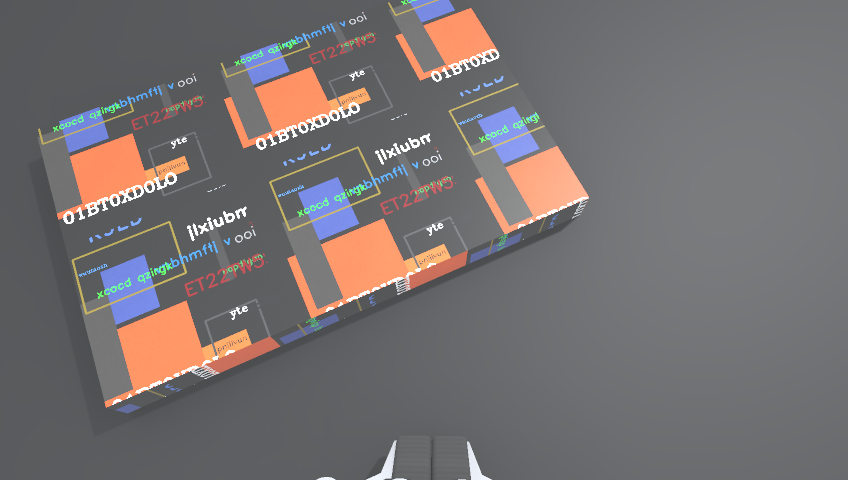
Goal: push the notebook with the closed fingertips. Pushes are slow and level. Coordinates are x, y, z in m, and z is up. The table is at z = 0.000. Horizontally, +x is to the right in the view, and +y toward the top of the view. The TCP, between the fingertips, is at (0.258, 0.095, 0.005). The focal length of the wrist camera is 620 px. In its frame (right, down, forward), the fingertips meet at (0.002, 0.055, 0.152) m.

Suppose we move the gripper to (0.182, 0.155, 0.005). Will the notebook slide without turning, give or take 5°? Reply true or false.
false

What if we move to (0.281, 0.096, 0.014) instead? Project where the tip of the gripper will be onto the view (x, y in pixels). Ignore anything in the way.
(529, 455)

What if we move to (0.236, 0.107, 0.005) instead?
(342, 411)
